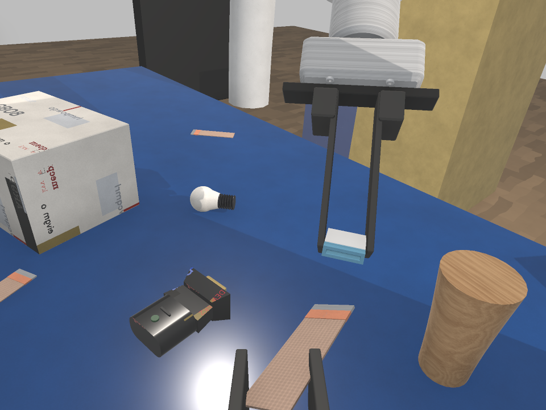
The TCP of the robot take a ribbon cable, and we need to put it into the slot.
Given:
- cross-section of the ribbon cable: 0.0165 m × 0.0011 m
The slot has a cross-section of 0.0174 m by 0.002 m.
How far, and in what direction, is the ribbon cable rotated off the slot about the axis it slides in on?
23 degrees counterclockwise

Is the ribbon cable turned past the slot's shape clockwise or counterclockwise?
counterclockwise

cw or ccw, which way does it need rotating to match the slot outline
cw

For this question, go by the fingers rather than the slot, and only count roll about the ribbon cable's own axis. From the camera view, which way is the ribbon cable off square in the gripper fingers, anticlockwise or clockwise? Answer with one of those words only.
anticlockwise

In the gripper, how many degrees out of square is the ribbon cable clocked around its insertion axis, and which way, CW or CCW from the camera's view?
15° CCW

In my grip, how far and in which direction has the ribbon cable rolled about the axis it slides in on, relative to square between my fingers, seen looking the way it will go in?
15° counterclockwise

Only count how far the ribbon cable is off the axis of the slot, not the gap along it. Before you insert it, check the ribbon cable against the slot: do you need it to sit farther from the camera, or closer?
Farther

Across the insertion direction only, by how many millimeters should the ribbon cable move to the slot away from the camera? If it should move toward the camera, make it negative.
+4.2 mm

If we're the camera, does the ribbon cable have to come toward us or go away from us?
away from us

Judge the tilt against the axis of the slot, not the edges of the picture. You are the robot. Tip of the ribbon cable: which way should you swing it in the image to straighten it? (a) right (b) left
b

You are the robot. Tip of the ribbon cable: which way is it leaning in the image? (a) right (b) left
a
